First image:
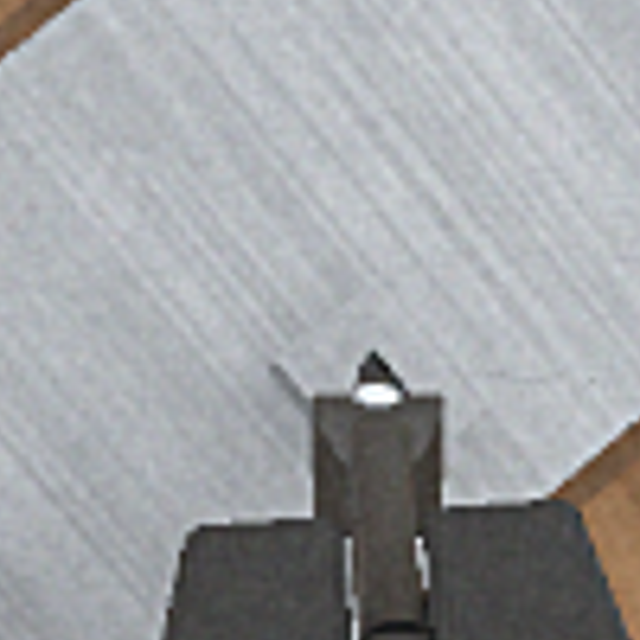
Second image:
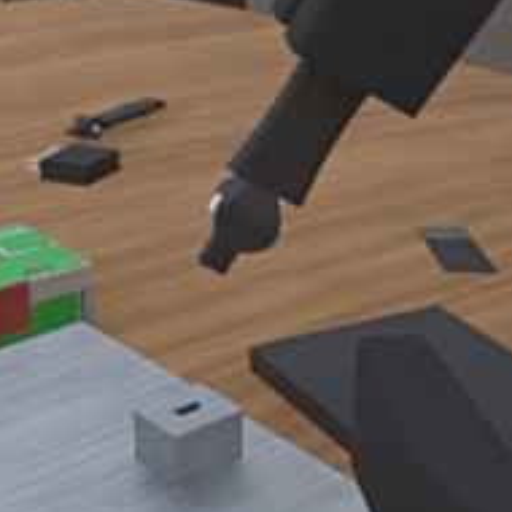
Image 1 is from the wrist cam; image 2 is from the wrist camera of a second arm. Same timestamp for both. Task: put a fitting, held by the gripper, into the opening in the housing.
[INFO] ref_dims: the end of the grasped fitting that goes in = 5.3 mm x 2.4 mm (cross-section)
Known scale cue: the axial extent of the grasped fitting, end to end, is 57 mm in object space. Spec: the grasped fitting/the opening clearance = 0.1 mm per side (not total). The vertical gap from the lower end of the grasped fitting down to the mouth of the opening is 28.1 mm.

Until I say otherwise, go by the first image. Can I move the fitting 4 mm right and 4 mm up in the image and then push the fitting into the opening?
Not yet. Tilt the fitting's back end 4° right and 29° up in the image, pivoting on its tip. Turn it 38° counterclockwise, as seen from its back end. Then make that move, and push it straight in.
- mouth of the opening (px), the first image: (383, 383)
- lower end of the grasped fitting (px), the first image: (372, 402)
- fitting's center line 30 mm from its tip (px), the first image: (388, 600)
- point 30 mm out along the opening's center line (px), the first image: (433, 346)
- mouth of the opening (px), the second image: (188, 409)
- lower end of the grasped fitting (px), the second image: (212, 267)
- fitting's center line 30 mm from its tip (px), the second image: (312, 110)
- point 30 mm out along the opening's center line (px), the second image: (186, 245)
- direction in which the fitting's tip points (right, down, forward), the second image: [-0.47, 0.67, 0.57]
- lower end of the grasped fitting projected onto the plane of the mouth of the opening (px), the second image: (211, 422)
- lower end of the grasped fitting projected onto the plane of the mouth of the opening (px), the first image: (333, 429)
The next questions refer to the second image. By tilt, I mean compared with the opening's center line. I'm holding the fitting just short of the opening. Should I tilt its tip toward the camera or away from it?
Toward the camera.
